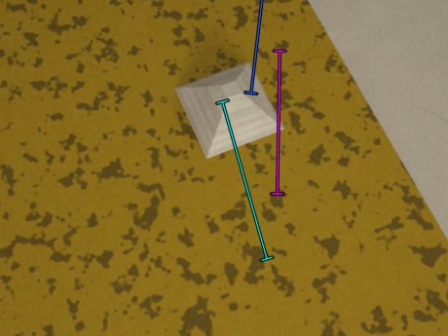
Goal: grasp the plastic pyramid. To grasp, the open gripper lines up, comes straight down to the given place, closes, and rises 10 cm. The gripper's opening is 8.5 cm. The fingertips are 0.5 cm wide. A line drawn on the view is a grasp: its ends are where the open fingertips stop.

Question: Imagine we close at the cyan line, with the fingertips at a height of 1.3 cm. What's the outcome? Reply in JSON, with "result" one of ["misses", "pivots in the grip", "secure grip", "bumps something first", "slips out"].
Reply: {"result": "bumps something first"}
